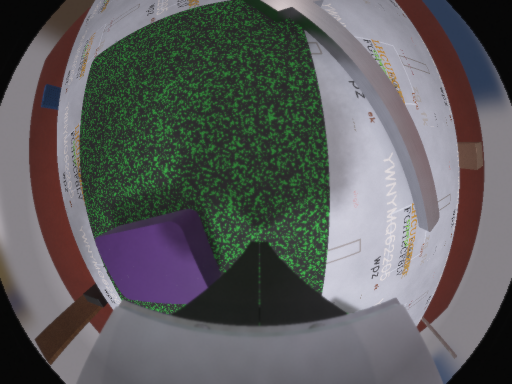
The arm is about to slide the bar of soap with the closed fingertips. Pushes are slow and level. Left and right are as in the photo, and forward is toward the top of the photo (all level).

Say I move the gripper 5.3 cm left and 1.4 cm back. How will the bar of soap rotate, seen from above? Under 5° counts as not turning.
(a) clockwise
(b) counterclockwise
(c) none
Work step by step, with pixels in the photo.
The push goes from (259, 243) to (181, 257).
In the photo, it goes mostly left.
The center of mass is at (151, 261).
The push's line passes through the center of mass.
Pushing left, through the center of mass, slides it with almost no turn.
Answer: c
